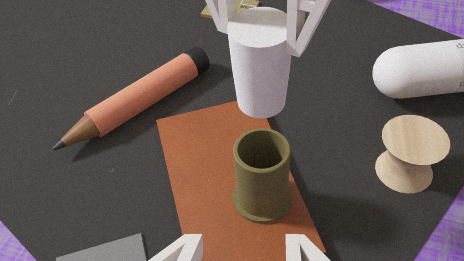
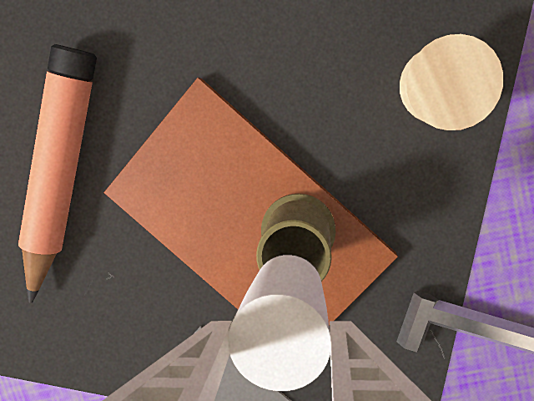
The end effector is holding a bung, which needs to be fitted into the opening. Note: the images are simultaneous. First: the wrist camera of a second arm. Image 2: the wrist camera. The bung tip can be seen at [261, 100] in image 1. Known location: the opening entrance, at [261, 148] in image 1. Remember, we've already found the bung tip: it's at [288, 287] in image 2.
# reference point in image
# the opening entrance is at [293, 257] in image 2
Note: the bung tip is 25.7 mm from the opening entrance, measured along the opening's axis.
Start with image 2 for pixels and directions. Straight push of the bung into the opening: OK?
Yes. It's lined up and straight, so guide it straight in.
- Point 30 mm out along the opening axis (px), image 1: [261, 91]
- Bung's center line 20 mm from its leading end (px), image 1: [260, 54]
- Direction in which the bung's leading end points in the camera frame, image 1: [0.06, 0.65, 0.76]
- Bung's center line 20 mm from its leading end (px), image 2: [282, 320]
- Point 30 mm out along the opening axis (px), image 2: [287, 294]
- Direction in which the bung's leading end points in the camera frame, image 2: [0.10, -0.19, 0.98]
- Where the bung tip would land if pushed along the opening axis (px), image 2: [293, 256]
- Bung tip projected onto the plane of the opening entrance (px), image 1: [262, 148]
